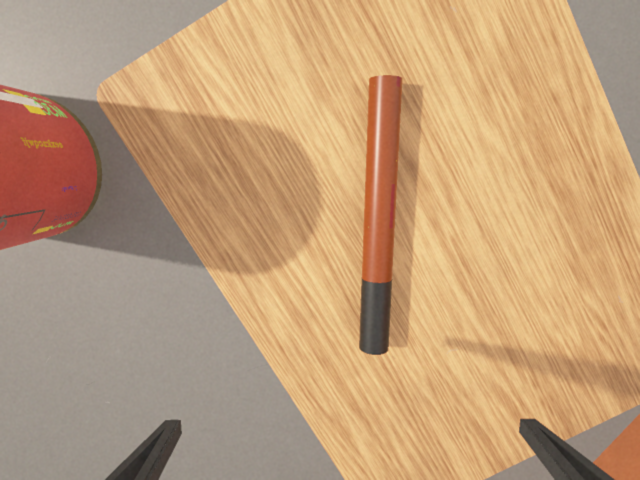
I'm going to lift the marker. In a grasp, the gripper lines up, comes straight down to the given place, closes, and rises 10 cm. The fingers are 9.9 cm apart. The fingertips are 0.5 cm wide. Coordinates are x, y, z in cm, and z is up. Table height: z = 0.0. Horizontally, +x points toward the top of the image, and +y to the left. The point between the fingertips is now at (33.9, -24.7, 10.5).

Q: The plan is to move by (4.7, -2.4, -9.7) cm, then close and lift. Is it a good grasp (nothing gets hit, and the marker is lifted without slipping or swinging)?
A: Yes
